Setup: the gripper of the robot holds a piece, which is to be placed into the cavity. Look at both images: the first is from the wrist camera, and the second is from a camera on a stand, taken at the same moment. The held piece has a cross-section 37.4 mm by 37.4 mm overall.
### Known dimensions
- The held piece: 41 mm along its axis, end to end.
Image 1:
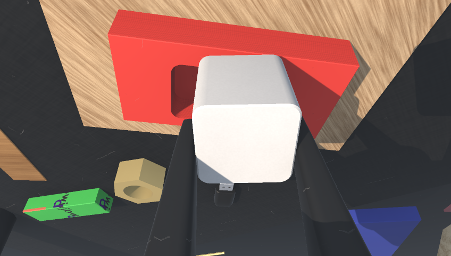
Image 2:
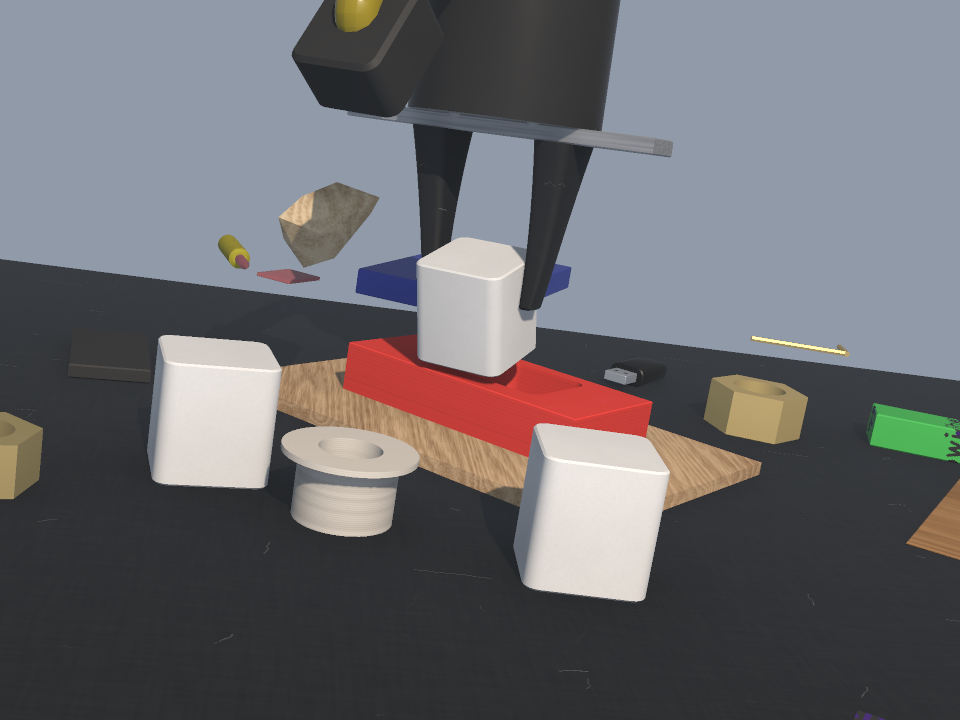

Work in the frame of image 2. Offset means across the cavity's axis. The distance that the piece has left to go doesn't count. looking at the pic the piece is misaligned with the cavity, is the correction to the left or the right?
to the right

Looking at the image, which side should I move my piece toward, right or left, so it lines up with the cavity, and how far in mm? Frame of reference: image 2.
Right, 20 mm

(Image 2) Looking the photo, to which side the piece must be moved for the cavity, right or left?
Right

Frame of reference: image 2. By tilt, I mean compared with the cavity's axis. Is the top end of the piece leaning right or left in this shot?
Left.

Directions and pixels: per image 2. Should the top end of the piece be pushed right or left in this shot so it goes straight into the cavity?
Right.

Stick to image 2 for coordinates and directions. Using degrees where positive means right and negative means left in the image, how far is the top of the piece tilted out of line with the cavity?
-8°

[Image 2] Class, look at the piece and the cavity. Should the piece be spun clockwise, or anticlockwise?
clockwise

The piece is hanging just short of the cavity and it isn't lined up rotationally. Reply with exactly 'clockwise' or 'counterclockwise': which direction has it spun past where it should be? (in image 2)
counterclockwise

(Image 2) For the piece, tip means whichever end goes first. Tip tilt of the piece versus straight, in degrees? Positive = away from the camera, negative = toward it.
+12°

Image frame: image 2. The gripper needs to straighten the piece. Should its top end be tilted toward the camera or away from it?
away

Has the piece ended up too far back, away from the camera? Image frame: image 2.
No

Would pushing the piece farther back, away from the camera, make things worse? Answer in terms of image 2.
No

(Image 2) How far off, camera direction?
3 mm too close to the camera.
